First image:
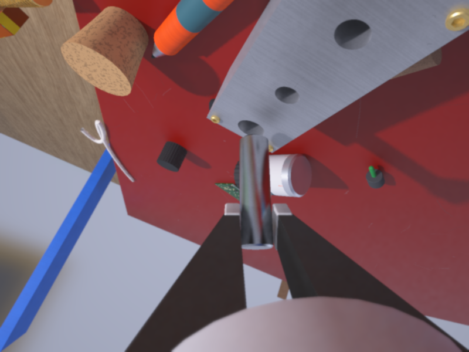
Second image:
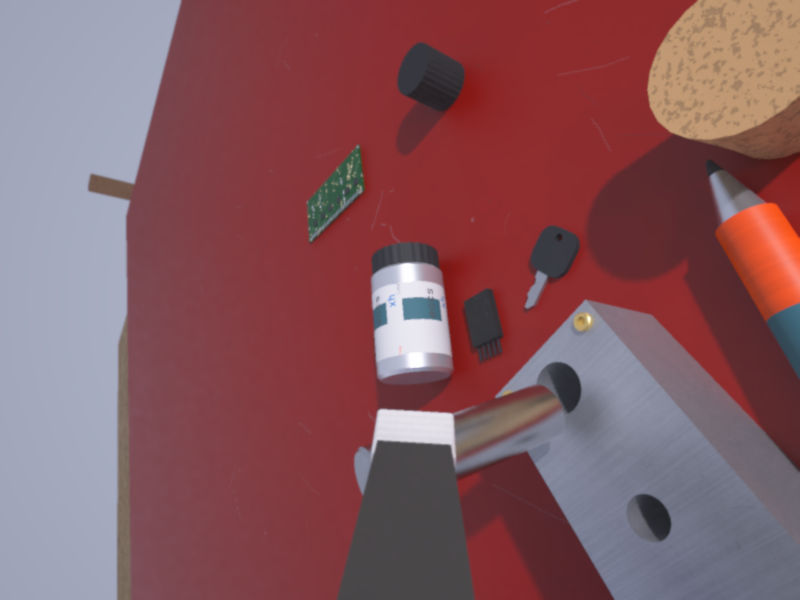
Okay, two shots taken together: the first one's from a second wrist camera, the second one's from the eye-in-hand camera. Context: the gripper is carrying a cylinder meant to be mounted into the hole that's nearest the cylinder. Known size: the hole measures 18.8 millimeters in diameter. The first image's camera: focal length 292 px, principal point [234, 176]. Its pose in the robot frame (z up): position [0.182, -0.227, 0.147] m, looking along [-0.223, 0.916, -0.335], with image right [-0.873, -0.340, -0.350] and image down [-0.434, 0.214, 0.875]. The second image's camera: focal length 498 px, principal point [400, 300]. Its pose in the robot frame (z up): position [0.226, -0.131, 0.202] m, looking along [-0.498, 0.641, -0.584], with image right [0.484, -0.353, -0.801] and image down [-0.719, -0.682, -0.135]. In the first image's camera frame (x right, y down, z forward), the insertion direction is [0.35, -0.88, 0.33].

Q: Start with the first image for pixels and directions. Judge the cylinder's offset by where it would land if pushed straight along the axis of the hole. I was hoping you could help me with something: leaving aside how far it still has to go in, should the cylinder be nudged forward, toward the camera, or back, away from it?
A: back
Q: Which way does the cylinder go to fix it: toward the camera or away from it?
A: Away from the camera, 6.7 mm.
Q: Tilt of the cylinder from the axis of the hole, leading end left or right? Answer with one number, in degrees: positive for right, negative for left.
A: -21
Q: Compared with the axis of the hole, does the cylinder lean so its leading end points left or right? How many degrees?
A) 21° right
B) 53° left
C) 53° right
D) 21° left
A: D
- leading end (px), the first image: [253, 140]
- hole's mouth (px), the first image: [251, 128]
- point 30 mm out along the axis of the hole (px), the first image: [235, 168]
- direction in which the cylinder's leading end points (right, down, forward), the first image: [0.00, -0.94, 0.35]
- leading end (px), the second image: [545, 410]
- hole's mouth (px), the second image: [557, 388]
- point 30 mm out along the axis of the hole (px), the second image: [499, 385]
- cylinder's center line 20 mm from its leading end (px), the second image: [499, 429]
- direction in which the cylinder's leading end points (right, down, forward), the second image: [0.87, -0.19, 0.46]
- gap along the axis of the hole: 10.5 mm
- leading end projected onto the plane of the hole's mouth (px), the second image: [565, 410]
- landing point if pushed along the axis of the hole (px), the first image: [259, 126]
